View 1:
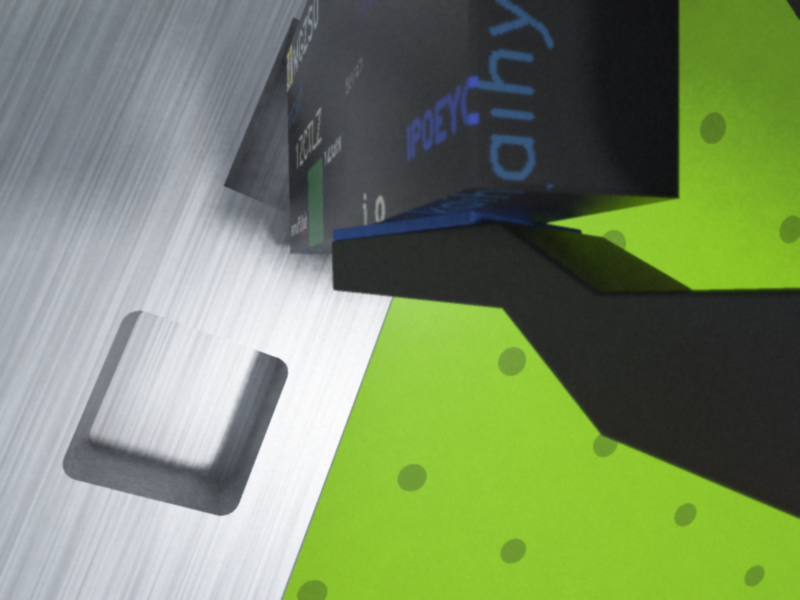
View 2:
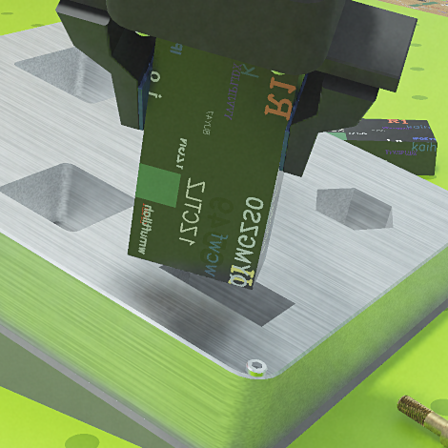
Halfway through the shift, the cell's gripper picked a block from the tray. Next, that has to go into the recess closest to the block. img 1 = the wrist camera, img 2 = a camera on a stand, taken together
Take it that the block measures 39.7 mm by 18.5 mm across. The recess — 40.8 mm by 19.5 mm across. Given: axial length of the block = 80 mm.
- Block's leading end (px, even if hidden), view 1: (333, 158)
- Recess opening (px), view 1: (301, 120)
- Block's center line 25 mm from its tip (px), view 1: (367, 125)
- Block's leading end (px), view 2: (197, 258)
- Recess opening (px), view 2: (227, 285)
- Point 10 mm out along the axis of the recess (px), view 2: (233, 259)
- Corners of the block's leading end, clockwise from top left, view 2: (146, 228), (263, 260), (251, 289), (128, 255)
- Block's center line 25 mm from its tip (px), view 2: (209, 188)
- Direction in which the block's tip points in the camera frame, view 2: [-0.18, 0.81, 0.55]
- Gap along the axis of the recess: 10 mm
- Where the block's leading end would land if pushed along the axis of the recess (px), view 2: (191, 283)
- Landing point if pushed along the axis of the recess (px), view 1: (324, 168)

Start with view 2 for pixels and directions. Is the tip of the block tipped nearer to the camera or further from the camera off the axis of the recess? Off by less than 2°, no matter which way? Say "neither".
neither

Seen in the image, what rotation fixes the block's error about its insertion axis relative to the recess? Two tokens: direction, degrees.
clockwise 22

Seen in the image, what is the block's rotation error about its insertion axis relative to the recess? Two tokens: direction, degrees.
anticlockwise 22

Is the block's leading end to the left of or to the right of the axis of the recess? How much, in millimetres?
11 mm left

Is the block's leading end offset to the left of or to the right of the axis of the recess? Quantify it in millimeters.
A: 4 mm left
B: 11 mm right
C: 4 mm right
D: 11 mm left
D

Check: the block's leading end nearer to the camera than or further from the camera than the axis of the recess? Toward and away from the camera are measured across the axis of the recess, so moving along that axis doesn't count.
Nearer

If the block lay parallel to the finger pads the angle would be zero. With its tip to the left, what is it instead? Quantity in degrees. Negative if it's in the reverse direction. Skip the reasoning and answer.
-1

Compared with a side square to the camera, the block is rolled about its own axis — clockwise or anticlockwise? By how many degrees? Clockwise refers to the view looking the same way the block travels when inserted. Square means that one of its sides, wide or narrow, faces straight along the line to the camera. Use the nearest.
10° clockwise

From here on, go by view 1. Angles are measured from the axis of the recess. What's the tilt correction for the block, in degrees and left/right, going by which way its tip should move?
2° right

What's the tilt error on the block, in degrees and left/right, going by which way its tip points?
2° left

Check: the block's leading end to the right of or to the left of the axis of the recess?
Right

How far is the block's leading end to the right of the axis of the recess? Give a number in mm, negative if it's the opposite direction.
5
